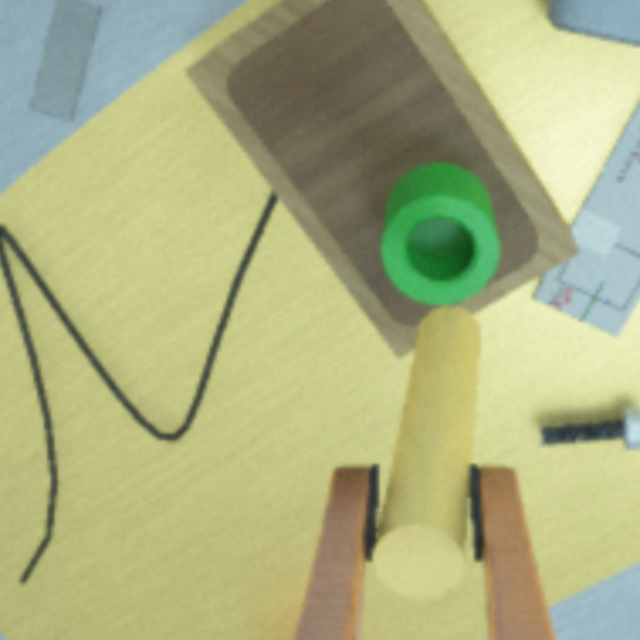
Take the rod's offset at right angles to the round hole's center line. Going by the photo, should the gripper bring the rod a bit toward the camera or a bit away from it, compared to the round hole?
A bit toward the camera, 4.2 mm.
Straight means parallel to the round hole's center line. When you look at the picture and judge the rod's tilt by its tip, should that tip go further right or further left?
The tip should go further left.
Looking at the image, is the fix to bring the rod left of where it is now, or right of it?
The fix is to bring it left.
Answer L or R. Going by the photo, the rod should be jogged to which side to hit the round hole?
L
